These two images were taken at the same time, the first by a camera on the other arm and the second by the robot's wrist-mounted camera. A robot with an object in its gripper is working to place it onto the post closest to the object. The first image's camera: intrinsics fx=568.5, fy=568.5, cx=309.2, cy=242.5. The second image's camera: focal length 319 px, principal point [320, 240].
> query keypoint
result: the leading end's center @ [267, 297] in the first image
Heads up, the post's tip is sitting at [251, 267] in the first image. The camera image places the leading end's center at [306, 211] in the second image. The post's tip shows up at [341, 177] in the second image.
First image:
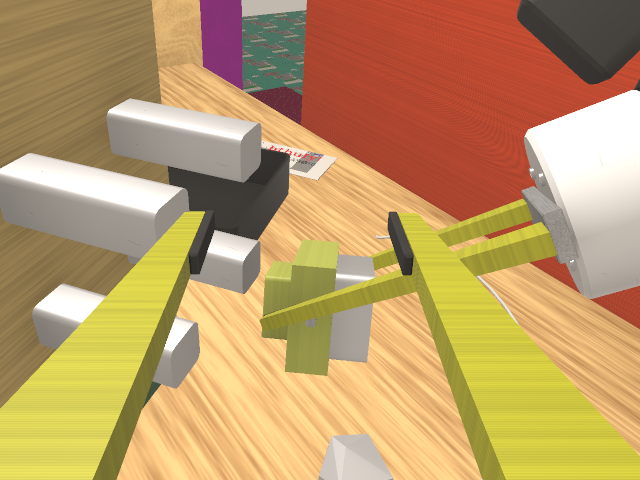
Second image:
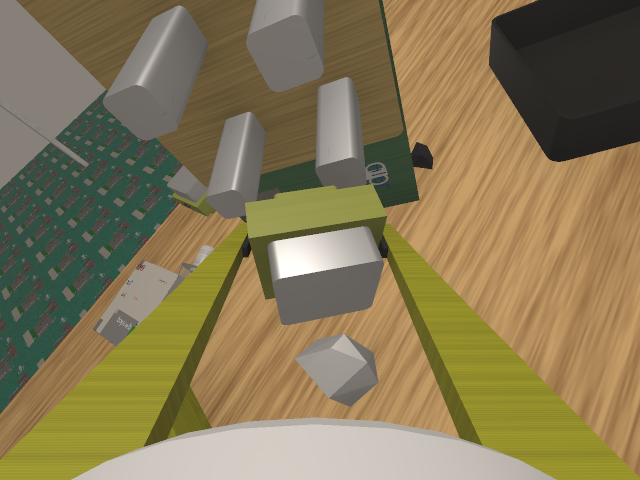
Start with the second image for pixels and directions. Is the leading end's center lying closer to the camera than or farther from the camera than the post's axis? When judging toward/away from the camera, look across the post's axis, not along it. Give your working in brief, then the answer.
The second image: leading end at [306, 211], post at [341, 177]
The first image: leading end at [267, 297], post at [251, 267]
Let g be the gap along the axis, d the offset away from the second image's camera, and s the offset to the right in the second image
s ≈ -16.3 mm
In the second image it looks 14.6 mm out along the axis: 0.73 g + 0.68 d + 0.05 s = 14.6
In the first image it looks 11.1 mm across the axis (down is positive): 0.95 d - 0.32 s = 11.1
Solving: g = 15.3 mm, d = 6.2 mm
Final answer: Farther
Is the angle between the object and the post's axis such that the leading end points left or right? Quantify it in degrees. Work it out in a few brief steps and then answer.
Leading end at [306, 211]
30 mm back along its center line: [320, 264]
If it were straight, that would be at [304, 269]
The difference has a component of 16.4 px right
At about 2.46 px/mm, that's 16.4 / 2.46 = 6.7 mm
Its back end leans asin(6.7 / 30) = 13° that way, so its leading end points left
Final answer: Left, 13°
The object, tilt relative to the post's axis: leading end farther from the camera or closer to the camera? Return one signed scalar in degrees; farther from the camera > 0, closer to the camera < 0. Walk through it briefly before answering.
If it were straight, the object would be seen about 53° from end-on
It's seen about 47° from end-on
Its back end leans 53 - 47 = 6° closer to the camera, so its leading end points farther from the camera
Final answer: 6
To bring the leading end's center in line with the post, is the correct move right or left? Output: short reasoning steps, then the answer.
Leading end at [306, 211], post at [341, 177]
Gap along the axis ≈ 15.4 mm
Pushed straight on, it lands at [307, 185]
Its miss has a component of 34.1 px left
Scale that way ≈ 2.1 px/mm
Offset = 34.1 / 2.1 = 16.2 mm
Final answer: Right
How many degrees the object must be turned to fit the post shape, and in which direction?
22° counterclockwise
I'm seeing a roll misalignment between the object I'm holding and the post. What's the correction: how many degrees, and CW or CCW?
22° CCW
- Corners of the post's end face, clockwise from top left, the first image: [260, 238], [260, 272], [242, 297], [242, 261]
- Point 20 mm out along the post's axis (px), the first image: [291, 277]
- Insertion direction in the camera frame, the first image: [-0.94, -0.23, 0.25]
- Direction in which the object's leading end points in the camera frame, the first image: [-0.99, -0.09, 0.05]
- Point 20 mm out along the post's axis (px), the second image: [342, 211]
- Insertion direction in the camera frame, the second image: [0.01, -0.85, 0.53]
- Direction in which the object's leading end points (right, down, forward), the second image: [-0.21, -0.77, 0.60]
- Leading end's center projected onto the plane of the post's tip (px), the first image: [235, 289]
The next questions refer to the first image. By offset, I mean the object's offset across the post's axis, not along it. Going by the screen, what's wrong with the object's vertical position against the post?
It's low
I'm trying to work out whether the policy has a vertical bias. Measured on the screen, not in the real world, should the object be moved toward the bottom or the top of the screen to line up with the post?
Top
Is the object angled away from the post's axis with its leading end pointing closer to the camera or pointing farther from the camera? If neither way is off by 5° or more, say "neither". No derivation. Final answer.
Closer
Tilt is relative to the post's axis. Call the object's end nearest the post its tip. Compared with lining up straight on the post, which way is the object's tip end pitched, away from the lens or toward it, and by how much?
Toward the lens, 10°
